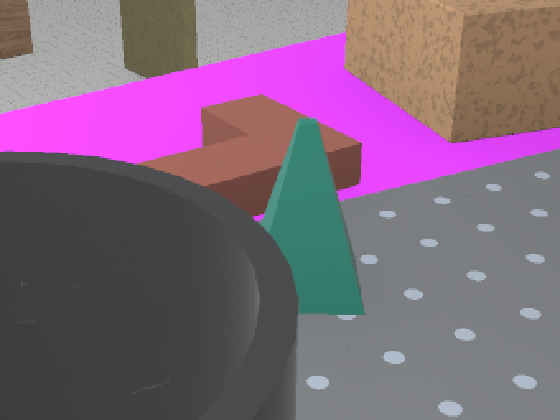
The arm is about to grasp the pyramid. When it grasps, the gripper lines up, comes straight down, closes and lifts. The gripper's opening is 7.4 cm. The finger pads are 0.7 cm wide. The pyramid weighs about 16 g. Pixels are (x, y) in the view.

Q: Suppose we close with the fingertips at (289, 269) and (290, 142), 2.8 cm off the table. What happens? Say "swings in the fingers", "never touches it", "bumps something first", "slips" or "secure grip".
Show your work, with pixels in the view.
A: Way in: clear.
The fingers overlap it by 2.0 cm from their tips.
Width at the pads: 1.4 cm
Once gripped, the pads press on it about 15° from head-on.
Weight: about 16 g
Center of mass: (305, 239), 0.4 cm horizontally from the middle of where it's gripped
The pads can hold that.
Answer: secure grip
